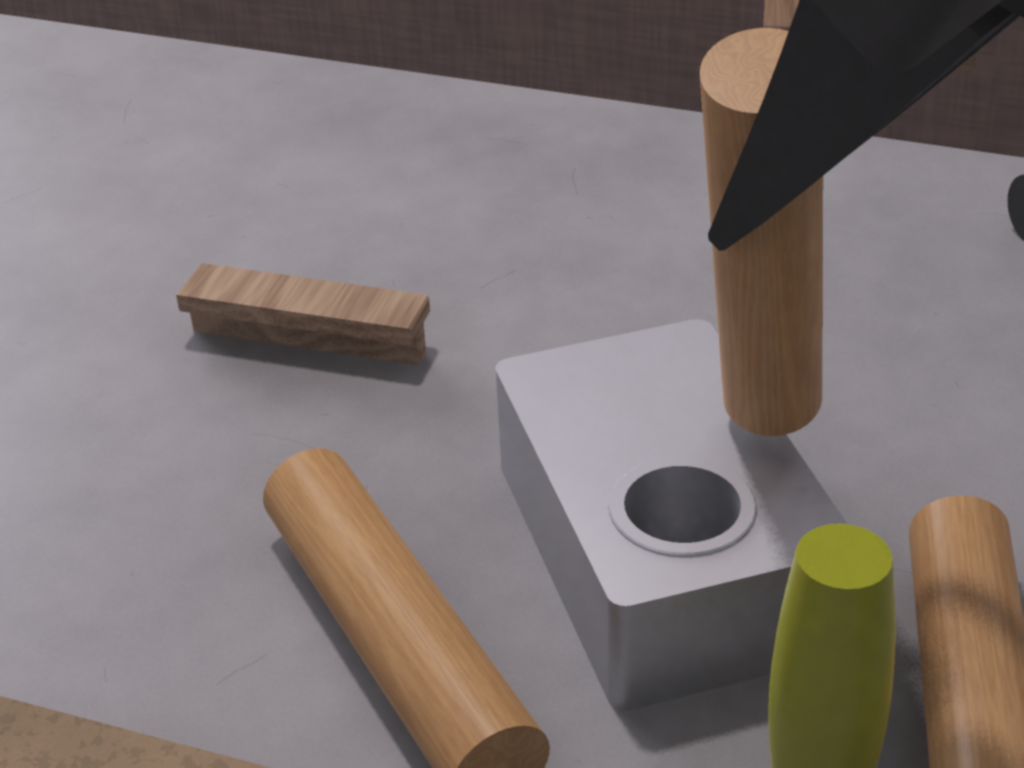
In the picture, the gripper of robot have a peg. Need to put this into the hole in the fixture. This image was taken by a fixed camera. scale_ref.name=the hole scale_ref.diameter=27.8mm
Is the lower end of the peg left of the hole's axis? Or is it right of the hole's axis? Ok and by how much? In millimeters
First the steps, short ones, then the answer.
Tip at (772, 395), hole at (682, 503)
Gap along the axis ≈ 6.9 mm
Pushed straight in, it lands at (771, 417)
Its miss has a component of 84.6 px right
Scale that way ≈ 4.11 px/mm
Offset = 84.6 / 4.11 = 20.6 mm
=> 20.6 mm right

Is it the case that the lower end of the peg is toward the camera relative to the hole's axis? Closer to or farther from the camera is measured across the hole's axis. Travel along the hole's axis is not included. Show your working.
Tip at (772, 395), hole at (682, 503)
Gap along the axis ≈ 6.9 mm
Pushed straight in, it lands at (771, 417)
Its miss has a component of 90.2 px away from the camera
Scale that way ≈ 2.62 px/mm
Offset = 90.2 / 2.62 = 34.4 mm
=> no

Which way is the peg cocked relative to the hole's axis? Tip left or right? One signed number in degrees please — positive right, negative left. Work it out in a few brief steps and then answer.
Tip at (772, 395)
50 mm back along its center line: (768, 264)
If it were straight, that would be at (783, 226)
The difference has a component of 14.5 px left
At about 4.4 px/mm, that's 14.5 / 4.4 = 3.3 mm
Its tail end leans asin(3.3 / 50) = 4° that way, so its tip points right
=> 4

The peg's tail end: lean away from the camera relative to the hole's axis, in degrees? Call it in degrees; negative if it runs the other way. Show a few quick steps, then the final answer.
If it were straight, the peg would be seen about 52° from end-on
It's seen about 37° from end-on
Its tail end leans 52 - 37 = 15° toward the camera, so its tip points away from the camera
=> -15

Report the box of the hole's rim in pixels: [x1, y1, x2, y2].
[624, 465, 741, 542]

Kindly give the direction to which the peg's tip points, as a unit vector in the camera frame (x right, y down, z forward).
[0.14, 0.60, 0.78]
